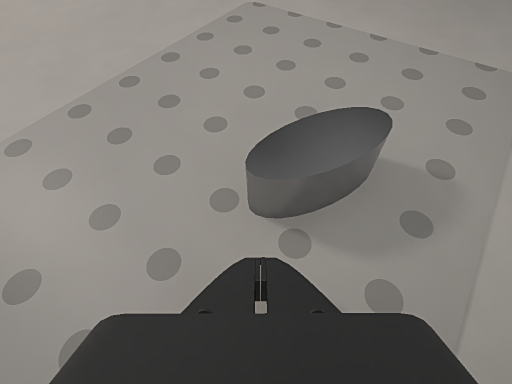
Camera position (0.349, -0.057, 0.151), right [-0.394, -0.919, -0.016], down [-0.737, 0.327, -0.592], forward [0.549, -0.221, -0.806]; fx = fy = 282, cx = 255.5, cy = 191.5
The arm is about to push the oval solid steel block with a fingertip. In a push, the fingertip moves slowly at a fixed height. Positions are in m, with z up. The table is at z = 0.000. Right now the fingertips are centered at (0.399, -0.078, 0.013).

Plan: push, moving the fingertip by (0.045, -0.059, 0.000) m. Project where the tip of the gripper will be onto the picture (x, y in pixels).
(315, 169)

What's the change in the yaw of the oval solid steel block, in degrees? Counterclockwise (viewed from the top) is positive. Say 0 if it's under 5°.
-16
